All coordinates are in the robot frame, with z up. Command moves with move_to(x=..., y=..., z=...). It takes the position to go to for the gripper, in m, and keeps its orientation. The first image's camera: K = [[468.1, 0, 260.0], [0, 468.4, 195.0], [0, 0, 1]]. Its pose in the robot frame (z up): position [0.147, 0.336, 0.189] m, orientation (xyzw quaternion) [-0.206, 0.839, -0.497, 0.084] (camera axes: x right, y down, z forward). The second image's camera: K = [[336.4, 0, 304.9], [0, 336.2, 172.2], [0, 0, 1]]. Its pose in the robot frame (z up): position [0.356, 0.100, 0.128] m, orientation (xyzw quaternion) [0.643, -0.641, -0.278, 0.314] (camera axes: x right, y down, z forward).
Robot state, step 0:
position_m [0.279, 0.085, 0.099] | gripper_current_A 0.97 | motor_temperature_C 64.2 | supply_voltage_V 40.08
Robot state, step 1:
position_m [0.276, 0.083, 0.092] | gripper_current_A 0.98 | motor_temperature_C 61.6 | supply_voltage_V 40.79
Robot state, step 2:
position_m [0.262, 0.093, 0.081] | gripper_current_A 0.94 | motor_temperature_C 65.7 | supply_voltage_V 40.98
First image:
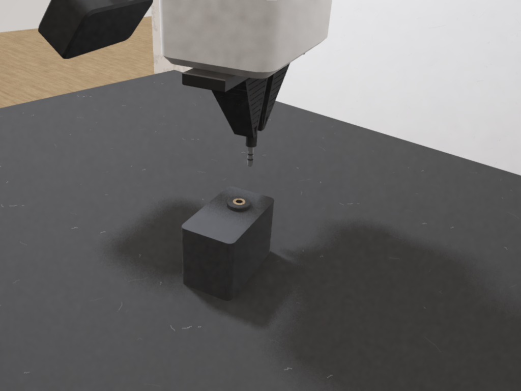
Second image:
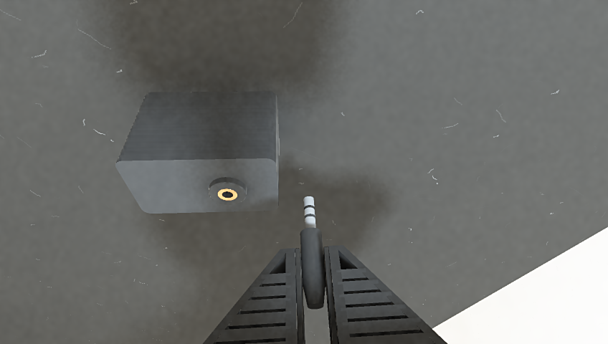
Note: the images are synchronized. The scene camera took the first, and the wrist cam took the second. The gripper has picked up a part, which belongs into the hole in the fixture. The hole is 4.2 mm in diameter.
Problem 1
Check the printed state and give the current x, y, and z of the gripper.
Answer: [0.262, 0.093, 0.081]
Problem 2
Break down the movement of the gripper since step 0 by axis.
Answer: [-0.017, 0.008, -0.018]
